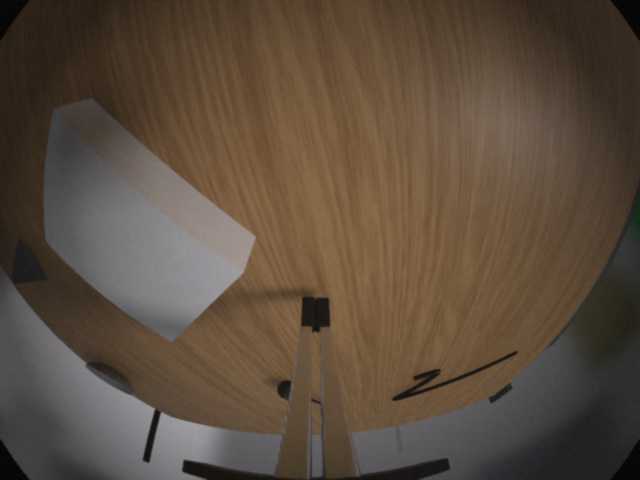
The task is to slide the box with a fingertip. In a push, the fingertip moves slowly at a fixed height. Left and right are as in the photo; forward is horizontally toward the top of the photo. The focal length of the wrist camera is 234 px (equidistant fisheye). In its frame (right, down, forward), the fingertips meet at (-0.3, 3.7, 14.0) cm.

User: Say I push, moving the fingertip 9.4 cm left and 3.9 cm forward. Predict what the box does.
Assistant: It slides along with almost no turn.

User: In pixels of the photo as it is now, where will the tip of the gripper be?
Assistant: (157, 249)
